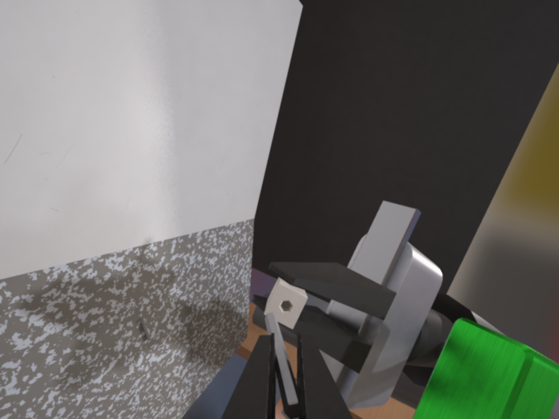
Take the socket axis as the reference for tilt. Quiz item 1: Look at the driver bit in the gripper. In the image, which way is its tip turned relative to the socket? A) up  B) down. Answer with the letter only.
A
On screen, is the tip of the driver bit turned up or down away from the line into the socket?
up
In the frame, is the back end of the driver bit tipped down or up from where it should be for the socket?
down
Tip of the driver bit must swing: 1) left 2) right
2
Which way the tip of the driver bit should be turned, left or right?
It should be turned to the right.
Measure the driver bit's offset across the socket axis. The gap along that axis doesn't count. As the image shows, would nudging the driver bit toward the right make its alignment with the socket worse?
No
